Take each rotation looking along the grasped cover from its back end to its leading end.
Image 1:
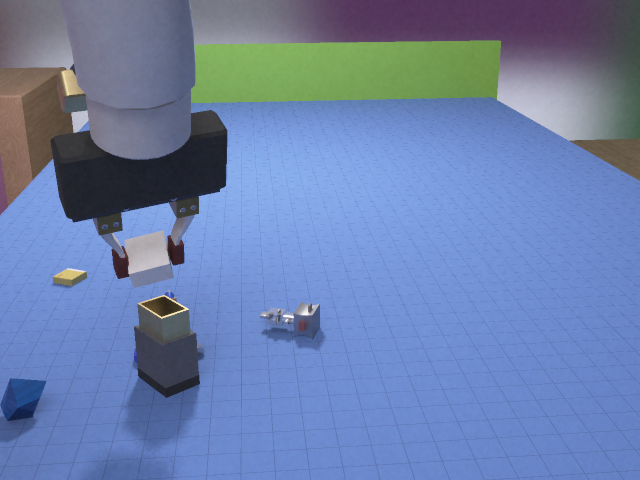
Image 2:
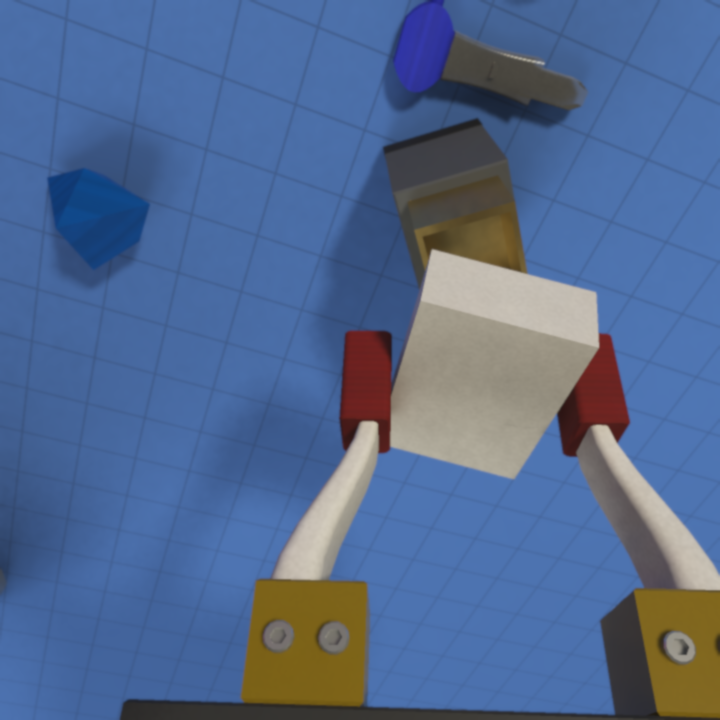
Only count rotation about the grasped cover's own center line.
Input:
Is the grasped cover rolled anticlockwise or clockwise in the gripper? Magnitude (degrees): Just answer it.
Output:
clockwise, 11°
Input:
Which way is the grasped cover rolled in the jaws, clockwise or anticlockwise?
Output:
clockwise
